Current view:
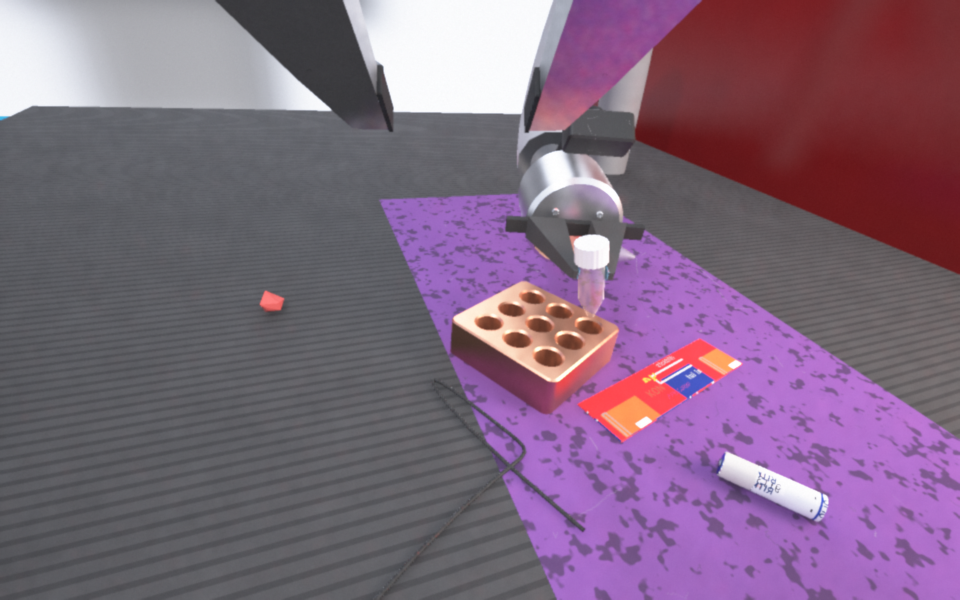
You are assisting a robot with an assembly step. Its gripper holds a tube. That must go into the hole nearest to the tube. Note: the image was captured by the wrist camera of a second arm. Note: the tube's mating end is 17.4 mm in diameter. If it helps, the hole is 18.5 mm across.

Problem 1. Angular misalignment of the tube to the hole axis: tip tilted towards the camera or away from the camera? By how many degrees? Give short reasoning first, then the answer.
If it were straight, the tube would be seen about 58° from end-on
It's seen about 53° from end-on
Its top leans 58 - 53 = 5° towards the camera, so its tip points away from the camera
So: 5° away
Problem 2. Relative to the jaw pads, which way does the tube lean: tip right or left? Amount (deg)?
12° right
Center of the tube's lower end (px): (590, 315)
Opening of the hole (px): (589, 325)
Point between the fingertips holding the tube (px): (593, 275)
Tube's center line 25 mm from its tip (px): (591, 286)
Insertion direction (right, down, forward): [-0.08, 0.84, 0.53]
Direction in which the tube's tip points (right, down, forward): [0.13, 0.82, 0.55]
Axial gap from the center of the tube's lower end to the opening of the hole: 8.0 mm
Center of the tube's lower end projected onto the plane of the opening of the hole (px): (588, 324)
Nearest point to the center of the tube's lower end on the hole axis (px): (591, 316)
